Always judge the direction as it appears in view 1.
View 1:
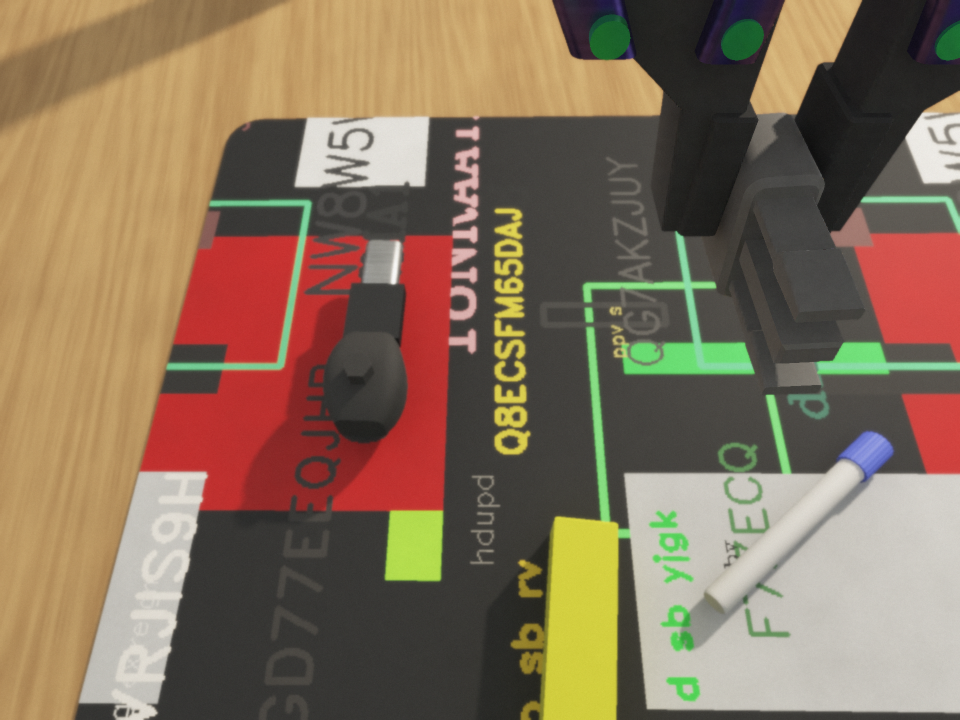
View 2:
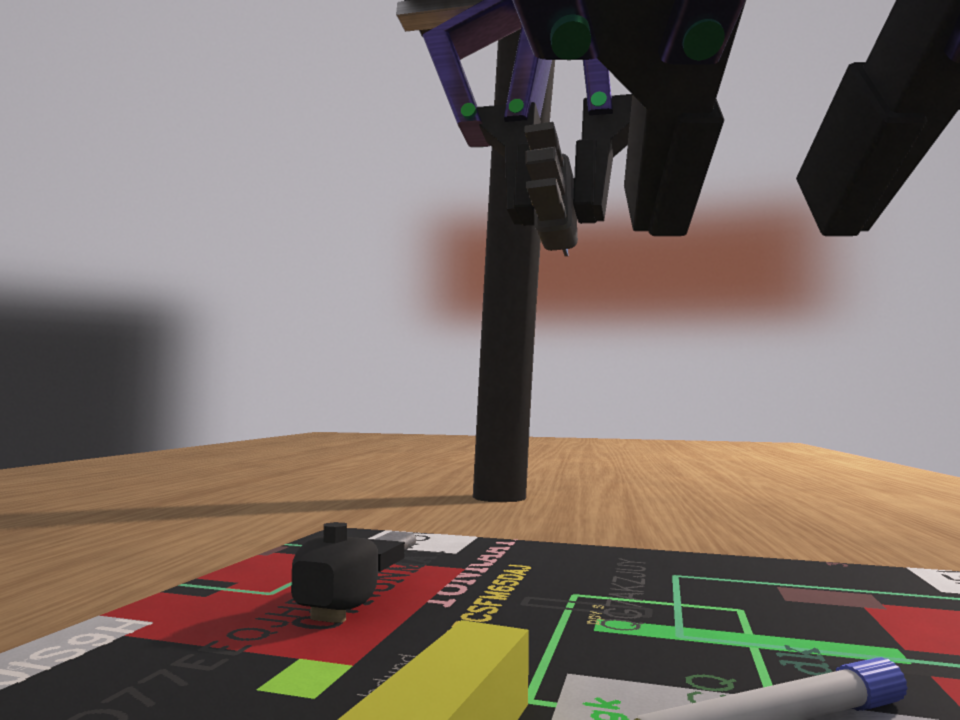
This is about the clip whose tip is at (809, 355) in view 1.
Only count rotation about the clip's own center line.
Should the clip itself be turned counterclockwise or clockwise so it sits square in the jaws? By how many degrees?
5° clockwise

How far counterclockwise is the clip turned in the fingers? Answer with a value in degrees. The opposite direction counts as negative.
+5
